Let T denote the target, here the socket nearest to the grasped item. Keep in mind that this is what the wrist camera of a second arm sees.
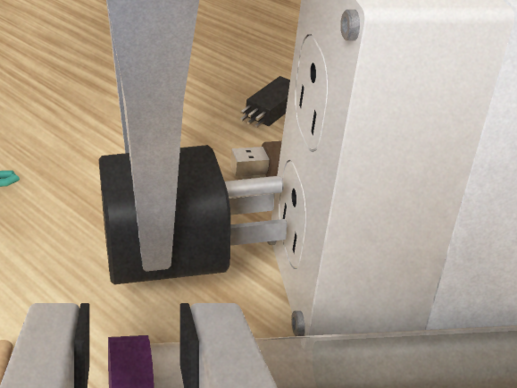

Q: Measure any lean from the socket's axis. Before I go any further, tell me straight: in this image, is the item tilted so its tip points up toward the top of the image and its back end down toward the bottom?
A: Yes
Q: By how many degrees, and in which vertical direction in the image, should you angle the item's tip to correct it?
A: 5° down
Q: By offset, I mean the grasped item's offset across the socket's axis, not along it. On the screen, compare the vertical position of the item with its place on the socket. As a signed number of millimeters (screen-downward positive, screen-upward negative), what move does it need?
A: +3.8 mm
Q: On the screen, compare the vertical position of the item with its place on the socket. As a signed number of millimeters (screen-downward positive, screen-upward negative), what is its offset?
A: -3.8 mm
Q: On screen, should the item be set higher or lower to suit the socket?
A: lower
